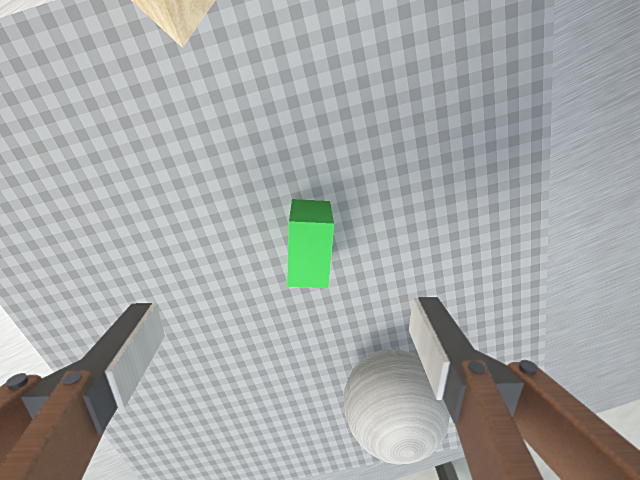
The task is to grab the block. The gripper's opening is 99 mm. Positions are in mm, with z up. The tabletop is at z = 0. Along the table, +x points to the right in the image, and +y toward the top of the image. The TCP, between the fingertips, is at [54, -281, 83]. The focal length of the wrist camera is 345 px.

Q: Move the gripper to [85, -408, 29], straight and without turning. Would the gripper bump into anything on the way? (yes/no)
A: yes

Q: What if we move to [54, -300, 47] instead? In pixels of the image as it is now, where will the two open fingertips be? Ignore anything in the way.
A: [195, 304] and [387, 300]

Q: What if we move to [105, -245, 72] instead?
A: [290, 222] and [543, 218]

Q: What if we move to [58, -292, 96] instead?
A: [165, 363] and [428, 356]

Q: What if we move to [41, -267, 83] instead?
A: [122, 289] and [382, 283]

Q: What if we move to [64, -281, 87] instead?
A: [184, 325] and [439, 319]
